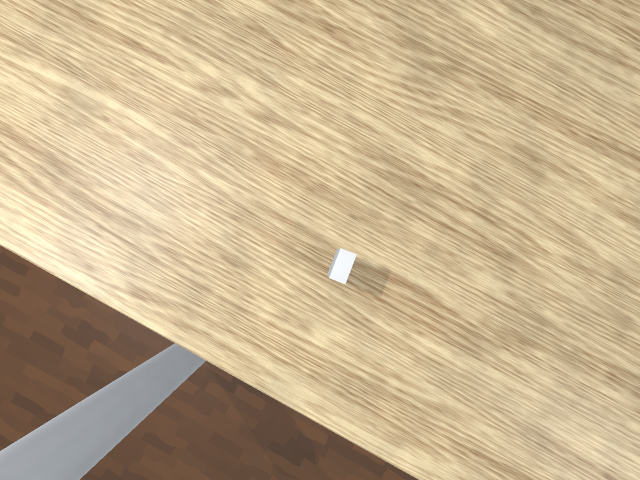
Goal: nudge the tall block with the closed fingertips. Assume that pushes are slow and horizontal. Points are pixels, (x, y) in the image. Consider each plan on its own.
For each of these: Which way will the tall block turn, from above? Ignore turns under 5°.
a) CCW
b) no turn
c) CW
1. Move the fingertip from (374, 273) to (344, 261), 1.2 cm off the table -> a
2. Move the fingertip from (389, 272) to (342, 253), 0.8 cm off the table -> a
